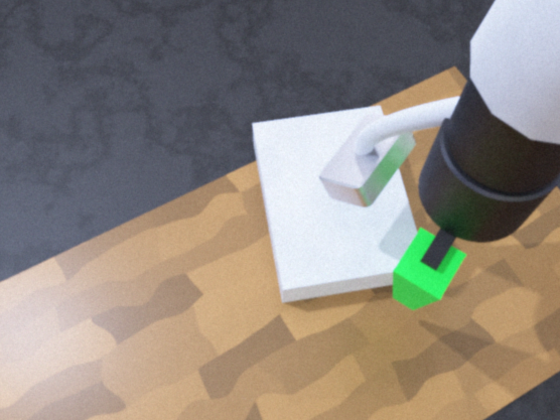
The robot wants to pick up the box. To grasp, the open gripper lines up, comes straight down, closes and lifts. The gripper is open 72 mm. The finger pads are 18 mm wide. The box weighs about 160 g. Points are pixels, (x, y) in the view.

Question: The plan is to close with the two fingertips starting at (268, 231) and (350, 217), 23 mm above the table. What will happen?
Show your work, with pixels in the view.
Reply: Way in: a finger hits the box at (354, 220).
Answer: A finger hits the box on the way in.
